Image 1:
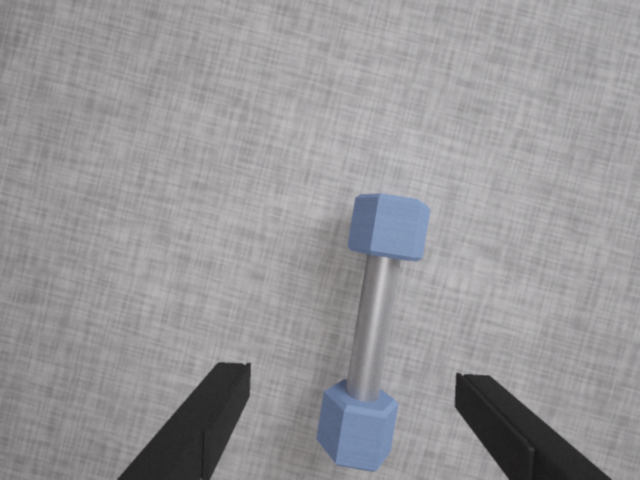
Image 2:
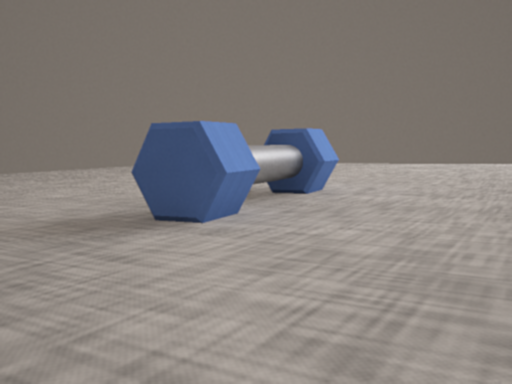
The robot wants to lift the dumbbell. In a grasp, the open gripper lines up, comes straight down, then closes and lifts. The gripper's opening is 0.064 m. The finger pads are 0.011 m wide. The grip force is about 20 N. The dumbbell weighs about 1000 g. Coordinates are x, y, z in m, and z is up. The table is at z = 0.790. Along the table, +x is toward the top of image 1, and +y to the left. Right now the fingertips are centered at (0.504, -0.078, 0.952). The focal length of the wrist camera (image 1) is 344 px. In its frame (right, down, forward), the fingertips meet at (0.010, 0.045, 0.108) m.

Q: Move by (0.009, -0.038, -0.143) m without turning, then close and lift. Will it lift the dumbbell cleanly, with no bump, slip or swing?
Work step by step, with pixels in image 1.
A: Open fingertips: (345, 285) and (433, 289)
Their height above the table: 0.019 m
Way in: clear.
The fingers overlap it by 0.017 m from their tips.
Width at the pads: 0.025 m
Once gripped, the pads press on it about 10° from head-on.
Weight: about 1000 g
Center of mass: (372, 325), 0.027 m horizontally from the middle of where it's gripped
That's more twist than the pads can resist.
Answer: No.

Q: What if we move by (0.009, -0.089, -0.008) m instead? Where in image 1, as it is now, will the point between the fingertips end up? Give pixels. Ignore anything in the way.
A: (619, 349)

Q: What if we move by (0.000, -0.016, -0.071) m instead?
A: (372, 325)
